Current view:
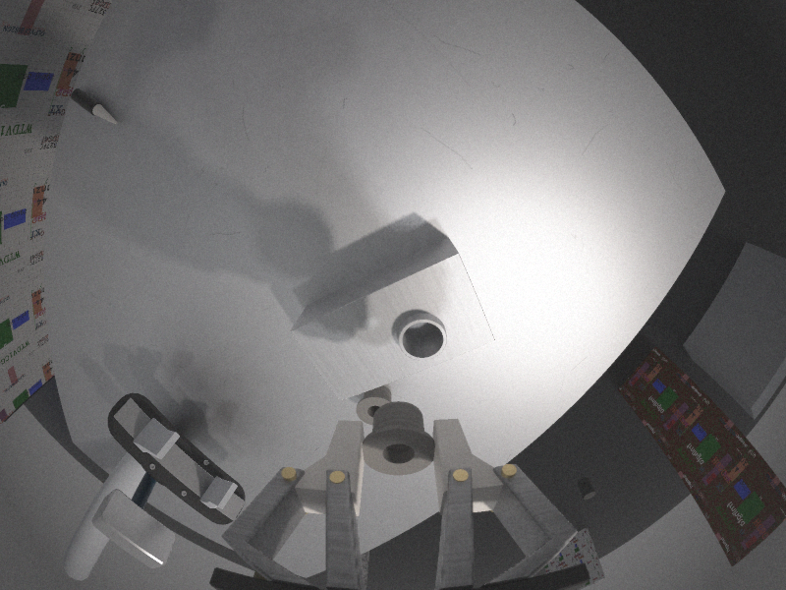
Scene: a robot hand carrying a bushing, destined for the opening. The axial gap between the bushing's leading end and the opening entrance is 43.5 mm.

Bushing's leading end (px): [398, 419]
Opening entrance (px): [422, 340]
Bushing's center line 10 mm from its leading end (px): [398, 437]
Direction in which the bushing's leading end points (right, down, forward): [0.00, -0.37, 0.93]
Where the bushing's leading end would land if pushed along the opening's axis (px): [399, 360]
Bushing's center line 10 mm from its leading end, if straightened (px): [397, 437]
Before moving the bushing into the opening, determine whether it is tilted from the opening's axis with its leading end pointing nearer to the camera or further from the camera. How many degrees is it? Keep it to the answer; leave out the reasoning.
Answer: 1 deg further
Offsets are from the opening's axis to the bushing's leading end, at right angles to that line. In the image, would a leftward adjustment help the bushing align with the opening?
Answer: No
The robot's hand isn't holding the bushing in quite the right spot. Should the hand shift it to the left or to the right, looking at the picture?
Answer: It should shift it to the right.
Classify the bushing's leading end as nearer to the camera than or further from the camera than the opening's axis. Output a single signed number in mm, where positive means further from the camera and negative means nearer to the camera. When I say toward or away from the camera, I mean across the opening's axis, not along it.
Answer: 12
